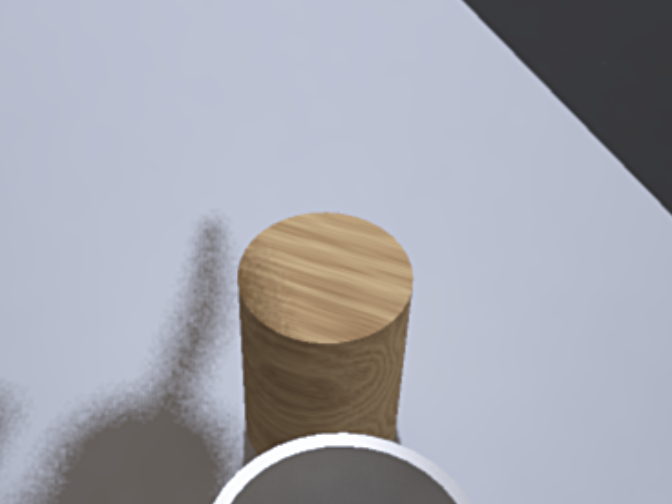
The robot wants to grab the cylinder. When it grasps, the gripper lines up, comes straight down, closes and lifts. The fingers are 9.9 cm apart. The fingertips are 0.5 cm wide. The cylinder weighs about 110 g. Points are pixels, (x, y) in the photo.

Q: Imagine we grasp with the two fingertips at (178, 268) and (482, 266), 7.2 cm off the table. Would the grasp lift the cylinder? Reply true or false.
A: true
